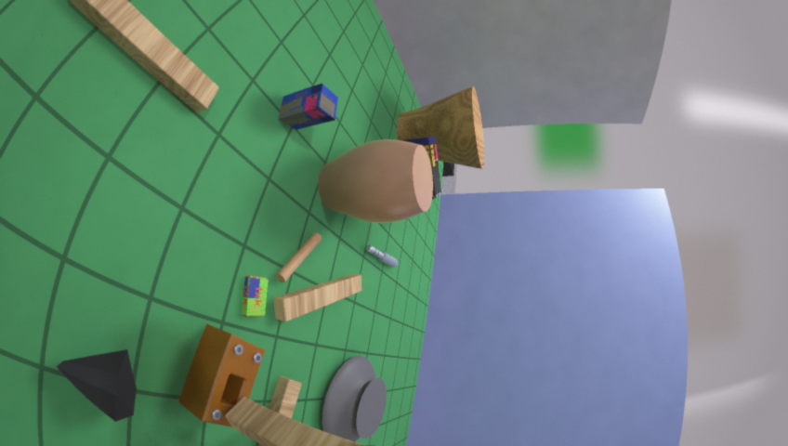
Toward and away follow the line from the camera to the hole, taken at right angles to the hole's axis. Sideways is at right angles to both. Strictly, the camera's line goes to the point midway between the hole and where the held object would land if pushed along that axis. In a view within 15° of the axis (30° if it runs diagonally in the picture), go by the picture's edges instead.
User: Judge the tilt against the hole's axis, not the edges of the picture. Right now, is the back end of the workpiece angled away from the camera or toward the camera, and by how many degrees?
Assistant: Away from the camera, 2.0 degrees
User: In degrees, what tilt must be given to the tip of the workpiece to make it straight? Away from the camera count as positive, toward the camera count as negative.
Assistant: +2.0°
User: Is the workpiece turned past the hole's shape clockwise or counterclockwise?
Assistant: clockwise
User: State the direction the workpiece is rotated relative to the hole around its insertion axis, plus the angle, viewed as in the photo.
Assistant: clockwise, 36.9°
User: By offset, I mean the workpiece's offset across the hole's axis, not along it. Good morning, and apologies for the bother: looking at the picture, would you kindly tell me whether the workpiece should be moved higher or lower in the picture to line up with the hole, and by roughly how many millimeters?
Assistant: Higher, by 8.0 mm
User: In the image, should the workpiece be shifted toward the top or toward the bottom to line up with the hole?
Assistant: Toward the top
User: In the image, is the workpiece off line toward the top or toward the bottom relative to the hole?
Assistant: Toward the bottom
